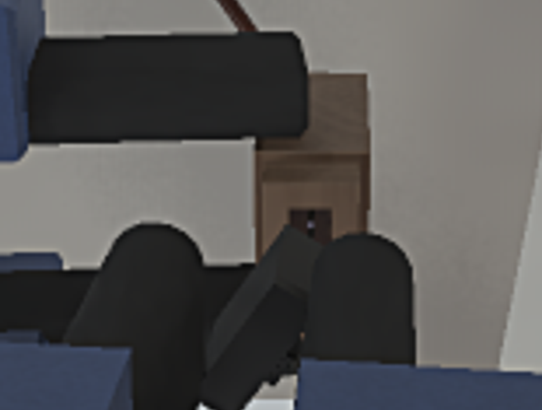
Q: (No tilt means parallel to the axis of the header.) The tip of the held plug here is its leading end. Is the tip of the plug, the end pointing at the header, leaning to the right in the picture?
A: Yes
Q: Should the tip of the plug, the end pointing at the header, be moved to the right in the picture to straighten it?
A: No
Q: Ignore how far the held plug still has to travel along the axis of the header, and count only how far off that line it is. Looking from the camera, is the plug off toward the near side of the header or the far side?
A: Near side
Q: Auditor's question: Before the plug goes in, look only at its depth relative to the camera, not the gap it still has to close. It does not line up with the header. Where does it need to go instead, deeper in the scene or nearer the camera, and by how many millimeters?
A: Deeper in the scene, 7.4 mm
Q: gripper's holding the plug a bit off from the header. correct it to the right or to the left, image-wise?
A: to the right
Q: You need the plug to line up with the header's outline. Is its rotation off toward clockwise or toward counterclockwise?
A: It's off toward clockwise.
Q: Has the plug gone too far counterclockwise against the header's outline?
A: No
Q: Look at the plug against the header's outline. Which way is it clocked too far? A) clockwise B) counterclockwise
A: A
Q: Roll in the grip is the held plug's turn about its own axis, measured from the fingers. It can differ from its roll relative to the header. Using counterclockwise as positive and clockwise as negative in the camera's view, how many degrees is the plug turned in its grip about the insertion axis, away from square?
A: -31°
